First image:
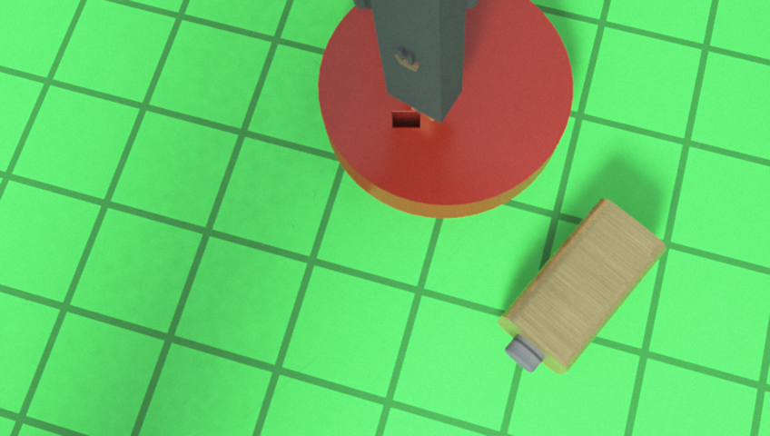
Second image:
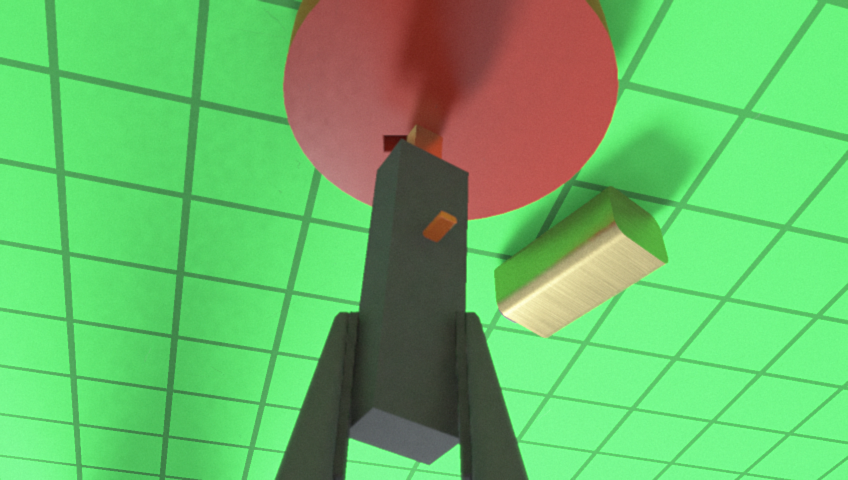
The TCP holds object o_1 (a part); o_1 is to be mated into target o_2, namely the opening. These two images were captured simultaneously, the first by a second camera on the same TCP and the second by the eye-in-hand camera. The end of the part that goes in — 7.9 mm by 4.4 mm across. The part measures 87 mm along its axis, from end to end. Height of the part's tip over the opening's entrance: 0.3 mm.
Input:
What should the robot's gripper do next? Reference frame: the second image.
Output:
Tilt the part's back end 2.6° right, pivoting on its tip. Roll it 31.7° counterclockwise, as seen from its back end. Move the part 6 mm left and 3 mm away from the camera. Then slide it straight in.
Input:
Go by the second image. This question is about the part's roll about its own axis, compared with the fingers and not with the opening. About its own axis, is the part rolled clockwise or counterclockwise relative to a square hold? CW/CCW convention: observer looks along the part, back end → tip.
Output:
Clockwise
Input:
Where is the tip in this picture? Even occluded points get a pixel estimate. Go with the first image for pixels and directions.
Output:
[425, 110]
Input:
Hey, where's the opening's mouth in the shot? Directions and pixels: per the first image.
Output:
[406, 119]
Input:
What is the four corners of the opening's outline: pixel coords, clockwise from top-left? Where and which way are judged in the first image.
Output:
[392, 111], [420, 111], [420, 127], [391, 127]
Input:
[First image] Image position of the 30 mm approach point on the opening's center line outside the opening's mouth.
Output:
[405, 77]
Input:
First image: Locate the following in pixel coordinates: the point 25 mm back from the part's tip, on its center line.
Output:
[423, 75]
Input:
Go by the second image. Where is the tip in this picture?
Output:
[425, 135]
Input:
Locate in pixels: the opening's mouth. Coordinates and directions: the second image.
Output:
[401, 143]
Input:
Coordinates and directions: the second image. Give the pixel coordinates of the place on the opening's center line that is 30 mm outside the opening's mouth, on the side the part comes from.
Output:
[398, 226]
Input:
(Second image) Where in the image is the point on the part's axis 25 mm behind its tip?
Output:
[420, 204]
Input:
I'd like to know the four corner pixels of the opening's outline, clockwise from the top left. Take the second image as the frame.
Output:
[383, 135], [418, 135], [418, 152], [384, 152]
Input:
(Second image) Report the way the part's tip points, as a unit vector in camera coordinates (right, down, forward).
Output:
[0.05, -0.73, 0.68]
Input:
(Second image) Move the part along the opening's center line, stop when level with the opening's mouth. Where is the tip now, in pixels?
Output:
[425, 134]
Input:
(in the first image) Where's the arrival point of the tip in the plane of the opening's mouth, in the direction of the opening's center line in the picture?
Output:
[425, 110]
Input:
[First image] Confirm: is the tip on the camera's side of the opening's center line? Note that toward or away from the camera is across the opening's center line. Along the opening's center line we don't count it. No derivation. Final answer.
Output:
No
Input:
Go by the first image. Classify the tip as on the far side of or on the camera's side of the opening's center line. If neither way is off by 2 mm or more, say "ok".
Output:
Far side
